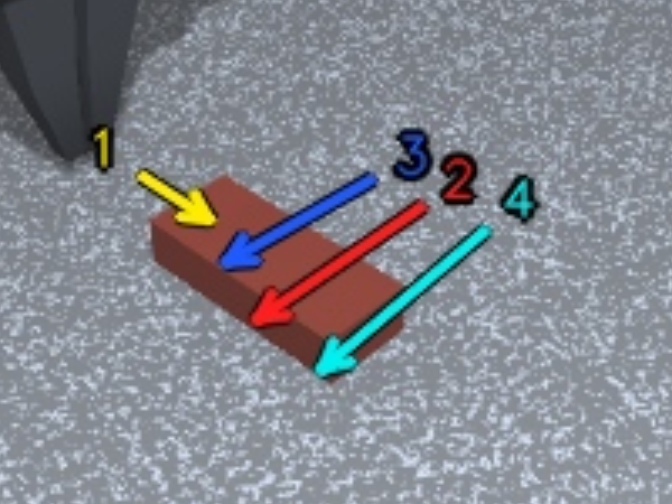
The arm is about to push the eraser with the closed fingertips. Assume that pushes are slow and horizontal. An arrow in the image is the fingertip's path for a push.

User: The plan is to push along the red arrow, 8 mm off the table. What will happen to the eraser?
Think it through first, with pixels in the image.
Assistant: The push goes from [421, 207] to [257, 319].
In the image, it goes mostly left.
The center of mass is at [274, 273]. Projected to the push's height, it's at [274, 267].
The push's line passes below the center of mass.
Pushing left, below the center of mass, turns it clockwise.
Answer: It slides, and turns clockwise by about 50° (seen from above).
